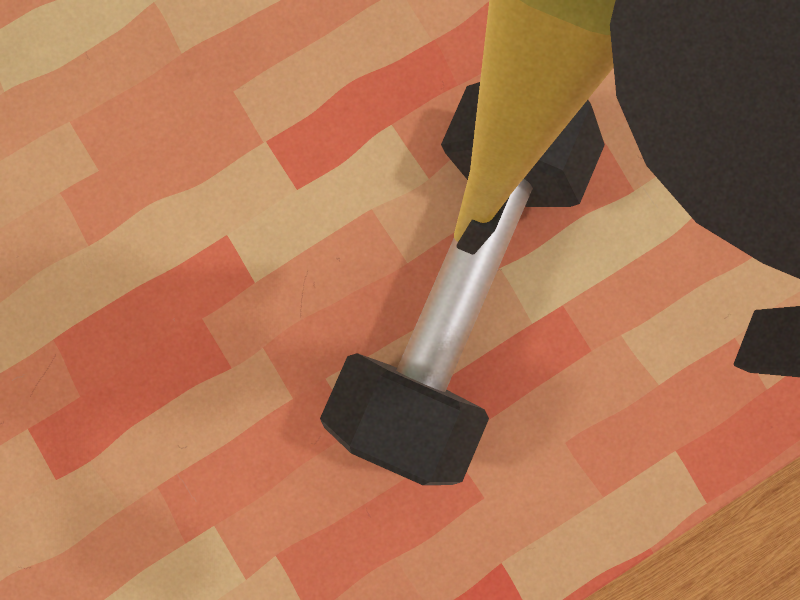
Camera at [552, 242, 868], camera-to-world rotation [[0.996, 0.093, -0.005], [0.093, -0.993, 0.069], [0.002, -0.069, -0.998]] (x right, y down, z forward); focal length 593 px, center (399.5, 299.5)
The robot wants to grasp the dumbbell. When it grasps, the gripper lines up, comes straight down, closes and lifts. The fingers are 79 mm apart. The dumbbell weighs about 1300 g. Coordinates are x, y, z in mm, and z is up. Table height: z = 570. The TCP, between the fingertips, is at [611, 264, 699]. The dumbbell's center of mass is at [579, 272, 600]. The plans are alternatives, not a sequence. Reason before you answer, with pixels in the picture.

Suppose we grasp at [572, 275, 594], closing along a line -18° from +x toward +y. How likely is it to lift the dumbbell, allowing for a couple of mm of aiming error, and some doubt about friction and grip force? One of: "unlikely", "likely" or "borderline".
Open fingertips: [371, 239] and [527, 306]
Their height above the table: 24 mm
Way in: clear.
The fingers overlap it by 18 mm from their tips.
Width at the pads: 23 mm
Once gripped, the pads press on it head-on.
Weight: about 1300 g
Center of mass: [464, 279], 1 mm horizontally from the middle of where it's gripped
The pads can hold that.
Answer: likely

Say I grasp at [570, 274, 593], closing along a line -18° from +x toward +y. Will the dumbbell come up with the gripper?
Open fingertips: [366, 241] and [522, 307]
Their height above the table: 23 mm
Way in: clear.
The fingers overlap it by 19 mm from their tips.
Width at the pads: 23 mm
Once gripped, the pads press on it head-on.
Weight: about 1300 g
Center of mass: [464, 279], 0 mm horizontally from the middle of where it's gripped
The pads can hold that.
Answer: Yes.
